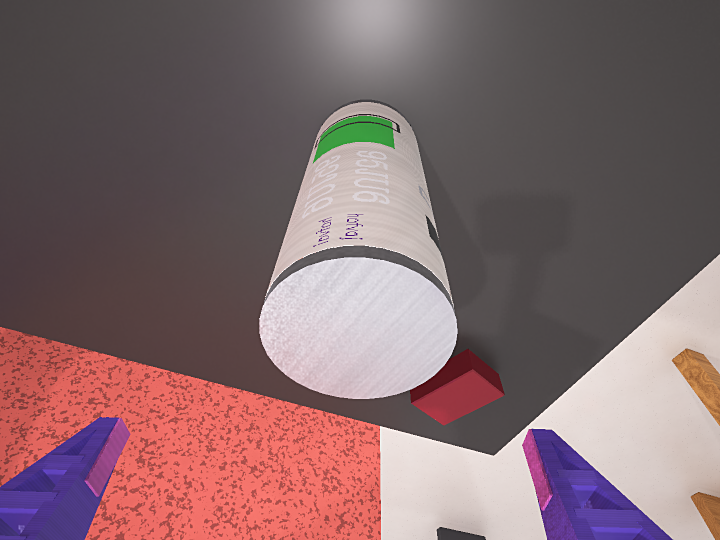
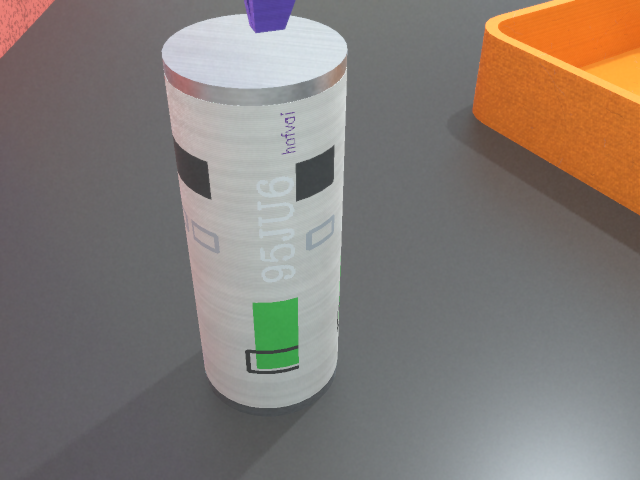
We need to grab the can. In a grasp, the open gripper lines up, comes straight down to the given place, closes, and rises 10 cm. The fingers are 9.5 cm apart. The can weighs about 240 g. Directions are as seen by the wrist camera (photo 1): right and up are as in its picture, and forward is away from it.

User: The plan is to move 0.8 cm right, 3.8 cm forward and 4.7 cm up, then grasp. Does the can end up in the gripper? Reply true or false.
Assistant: true

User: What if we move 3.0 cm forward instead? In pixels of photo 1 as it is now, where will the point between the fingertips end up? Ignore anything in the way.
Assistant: (332, 394)

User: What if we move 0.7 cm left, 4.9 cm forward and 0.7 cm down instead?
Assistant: (317, 398)

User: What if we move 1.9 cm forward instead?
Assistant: (329, 405)

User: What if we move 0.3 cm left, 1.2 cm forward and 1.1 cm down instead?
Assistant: (318, 455)
